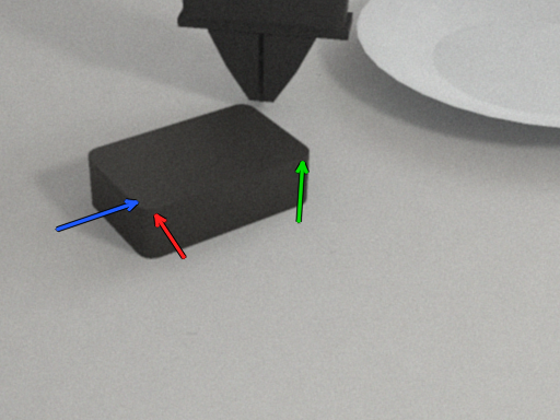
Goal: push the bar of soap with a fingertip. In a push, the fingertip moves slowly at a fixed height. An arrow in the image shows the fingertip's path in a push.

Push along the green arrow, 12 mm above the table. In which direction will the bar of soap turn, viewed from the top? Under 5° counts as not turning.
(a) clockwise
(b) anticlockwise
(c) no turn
b
